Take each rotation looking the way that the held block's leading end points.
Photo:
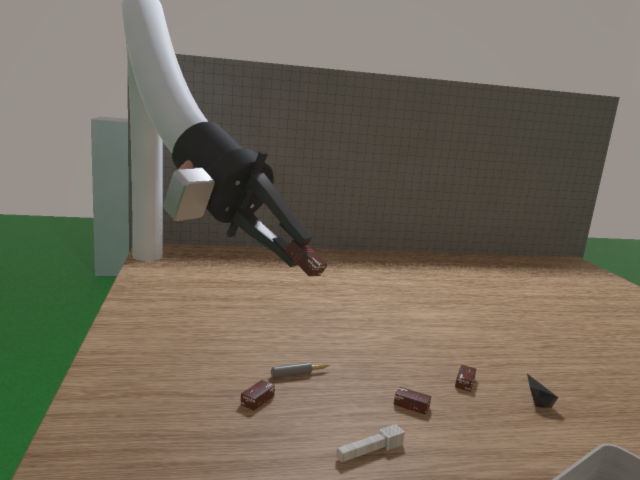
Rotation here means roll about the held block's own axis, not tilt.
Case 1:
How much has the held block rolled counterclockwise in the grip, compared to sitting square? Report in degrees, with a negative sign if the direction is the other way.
11.9
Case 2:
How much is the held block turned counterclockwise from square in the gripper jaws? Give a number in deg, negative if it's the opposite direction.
11.9
